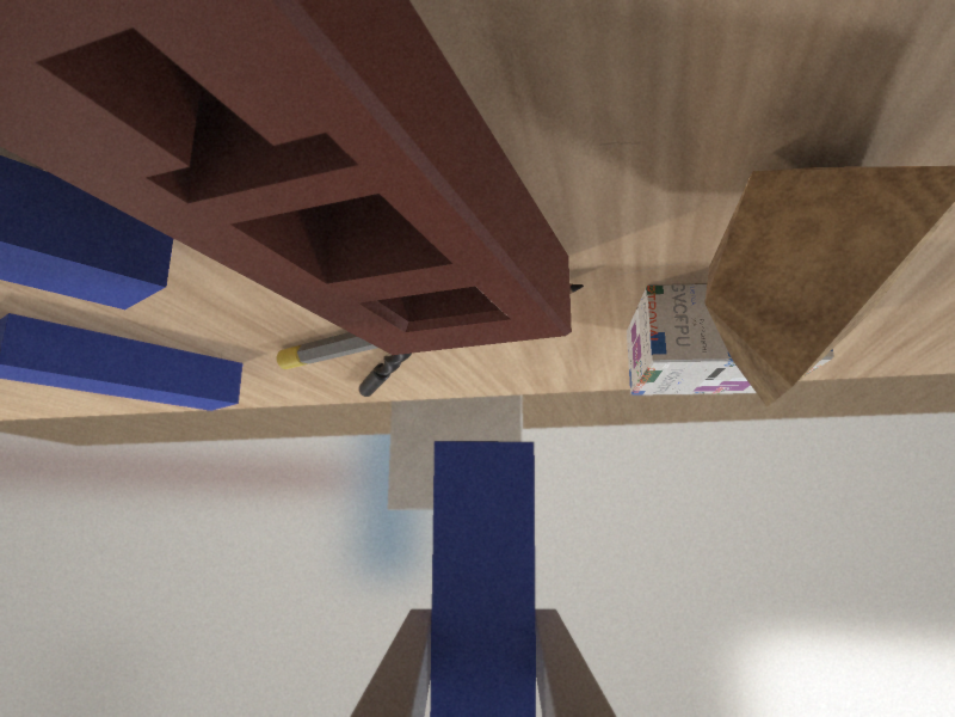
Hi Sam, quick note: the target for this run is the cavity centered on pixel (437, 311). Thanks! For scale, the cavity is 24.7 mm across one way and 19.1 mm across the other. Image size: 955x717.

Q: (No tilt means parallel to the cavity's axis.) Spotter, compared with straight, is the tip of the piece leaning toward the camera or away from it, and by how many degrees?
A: Toward the camera, 8°
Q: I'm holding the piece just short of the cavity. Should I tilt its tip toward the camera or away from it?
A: Away from the camera.
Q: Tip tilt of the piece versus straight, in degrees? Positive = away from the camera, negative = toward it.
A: -8°
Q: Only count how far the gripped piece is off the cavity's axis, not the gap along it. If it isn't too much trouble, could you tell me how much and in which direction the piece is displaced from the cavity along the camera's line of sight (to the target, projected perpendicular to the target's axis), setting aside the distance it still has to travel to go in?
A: 17.4 mm away from the camera
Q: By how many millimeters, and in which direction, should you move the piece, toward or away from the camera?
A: 17.4 mm toward the camera
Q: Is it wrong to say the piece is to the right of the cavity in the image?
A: No
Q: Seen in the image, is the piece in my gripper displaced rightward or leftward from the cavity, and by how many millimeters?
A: Rightward, 11.6 mm
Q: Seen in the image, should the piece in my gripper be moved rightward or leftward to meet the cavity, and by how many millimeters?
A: Leftward, 11.6 mm
